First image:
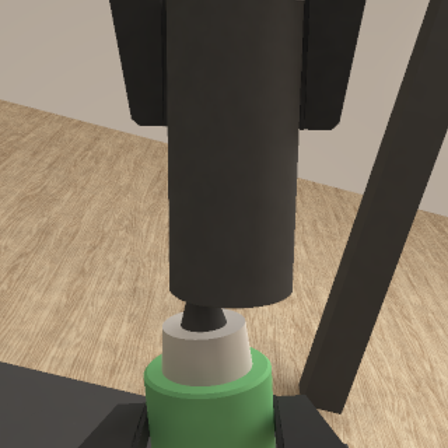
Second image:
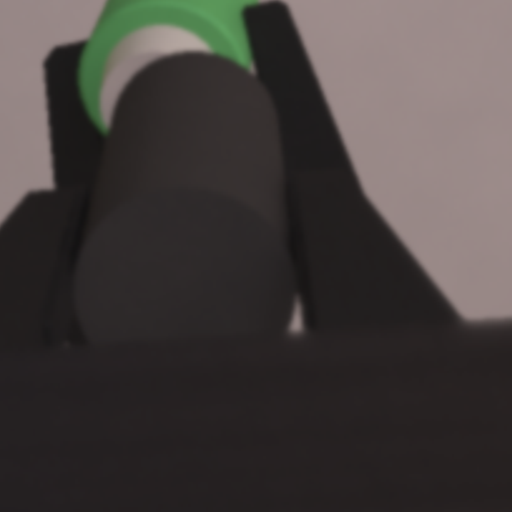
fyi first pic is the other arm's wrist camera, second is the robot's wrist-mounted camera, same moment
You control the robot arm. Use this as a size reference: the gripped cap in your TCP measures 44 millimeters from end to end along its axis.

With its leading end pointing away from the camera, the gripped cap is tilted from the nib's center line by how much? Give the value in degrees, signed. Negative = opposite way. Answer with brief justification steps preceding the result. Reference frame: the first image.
Leading end at (230, 289)
30 mm back along its center line: (233, 98)
If it were straight, that would be at (218, 99)
The difference has a component of 1.0 px farther from the camera
At about 0.76 px/mm, that's 1.0 / 0.76 = 1.3 mm
Its back end leans asin(1.3 / 30) = 2° that way, so its leading end points closer to the camera
Answer: -2

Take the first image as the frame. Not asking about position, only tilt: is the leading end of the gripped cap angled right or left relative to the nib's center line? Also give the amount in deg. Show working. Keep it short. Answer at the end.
Leading end at (230, 289)
30 mm back along its center line: (233, 98)
If it were straight, that would be at (218, 99)
The difference has a component of 15.4 px right
At about 6.71 px/mm, that's 15.4 / 6.71 = 2.3 mm
Its back end leans asin(2.3 / 30) = 4° that way, so its leading end points left
Answer: left, 4°

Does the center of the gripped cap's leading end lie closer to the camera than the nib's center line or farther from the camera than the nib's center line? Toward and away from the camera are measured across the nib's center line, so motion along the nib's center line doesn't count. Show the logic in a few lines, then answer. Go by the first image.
The first image: leading end at (230, 289), nib at (201, 293)
The second image: leading end at (194, 130), nib at (151, 121)
Let g be the gap along the axis, d the offset away from the first image's camera, and s the offset to the right in the first image
s ≈ 4.8 mm
In the first image it looks 0.2 mm out along the axis: 0.94 g + 0.34 d - 0.01 s = 0.2
In the second image it looks -0.4 mm out along the axis: 0.39 g - 0.78 d - 0.48 s = -0.4
Solving: g = 1.0 mm, d = -2.0 mm
Answer: closer
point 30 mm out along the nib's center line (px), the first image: (186, 107)
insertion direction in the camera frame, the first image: [0.07, 0.93, 0.36]
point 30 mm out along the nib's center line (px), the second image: (119, 236)
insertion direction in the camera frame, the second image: [0.10, -0.32, 0.94]
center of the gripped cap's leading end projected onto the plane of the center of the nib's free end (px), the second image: (194, 127)
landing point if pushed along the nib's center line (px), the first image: (231, 295)
